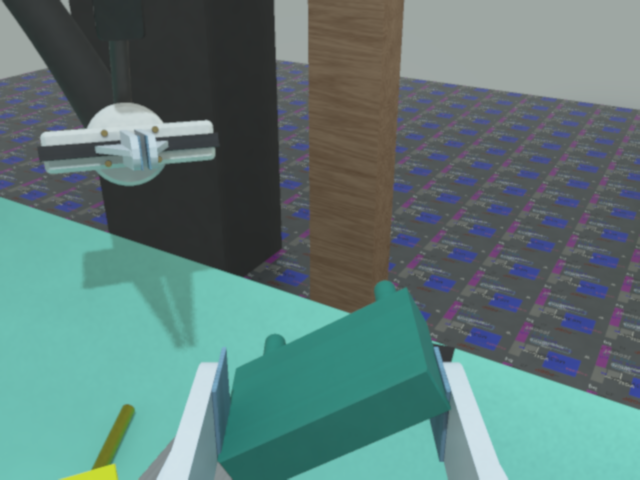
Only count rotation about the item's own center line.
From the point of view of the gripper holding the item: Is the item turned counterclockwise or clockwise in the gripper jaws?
Counterclockwise
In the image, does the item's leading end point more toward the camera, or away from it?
Away
